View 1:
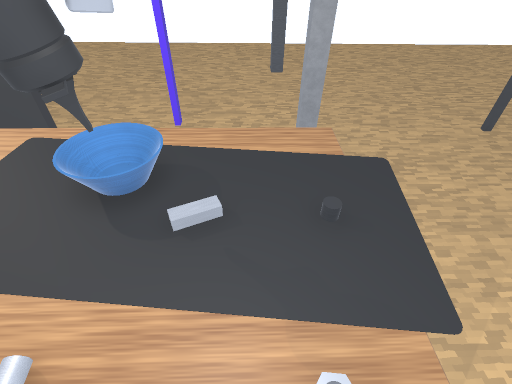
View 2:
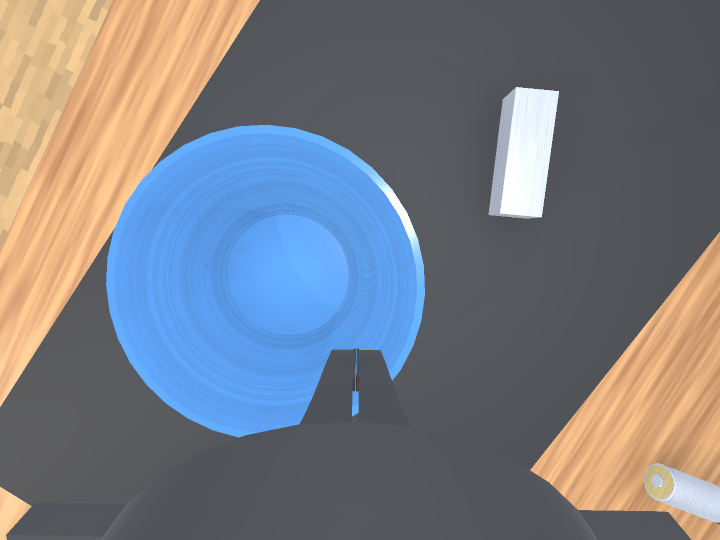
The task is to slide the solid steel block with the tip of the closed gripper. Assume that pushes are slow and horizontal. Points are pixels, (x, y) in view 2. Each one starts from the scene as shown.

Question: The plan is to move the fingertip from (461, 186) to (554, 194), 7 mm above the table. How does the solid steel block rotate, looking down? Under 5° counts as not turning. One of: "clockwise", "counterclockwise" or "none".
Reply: counterclockwise

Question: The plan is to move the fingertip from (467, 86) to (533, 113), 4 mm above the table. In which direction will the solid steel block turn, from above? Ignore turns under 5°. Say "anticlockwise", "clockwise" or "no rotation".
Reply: clockwise

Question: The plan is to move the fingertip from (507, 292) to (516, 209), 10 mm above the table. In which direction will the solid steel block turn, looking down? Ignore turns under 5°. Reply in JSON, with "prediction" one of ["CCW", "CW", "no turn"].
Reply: {"prediction": "no turn"}
